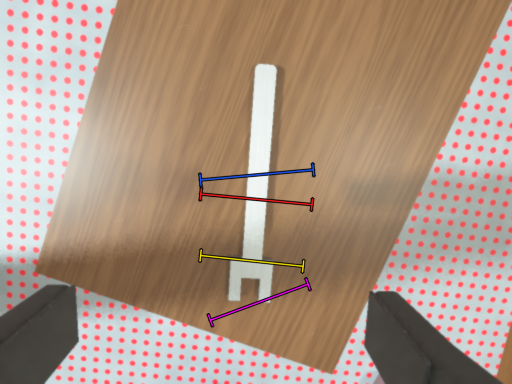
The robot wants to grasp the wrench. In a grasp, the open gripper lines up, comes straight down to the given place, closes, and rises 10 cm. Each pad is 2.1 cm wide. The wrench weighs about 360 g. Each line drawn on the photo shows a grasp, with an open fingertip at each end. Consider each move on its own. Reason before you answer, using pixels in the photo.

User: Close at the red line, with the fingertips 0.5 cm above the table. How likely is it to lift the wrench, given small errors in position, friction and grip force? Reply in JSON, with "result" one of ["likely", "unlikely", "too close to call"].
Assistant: Open fingertips: (200, 194) and (311, 204)
Way in: clear.
The fingers overlap it by 0.5 cm from their tips.
Width at the pads: 1.8 cm
Once gripped, the pads press on it head-on.
Weight: about 360 g
Center of mass: (256, 199), 0.1 cm horizontally from the middle of where it's gripped
The pads can hold that.
Answer: {"result": "likely"}

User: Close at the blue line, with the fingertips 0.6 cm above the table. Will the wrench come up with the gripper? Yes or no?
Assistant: Open fingertips: (200, 179) and (313, 169)
Way in: clear.
The fingers overlap it by 0.5 cm from their tips.
Width at the pads: 2.0 cm
Once gripped, the pads press on it head-on.
Weight: about 360 g
Center of mass: (256, 199), 2.3 cm horizontally from the middle of where it's gripped
The pads can hold that.
Answer: Yes
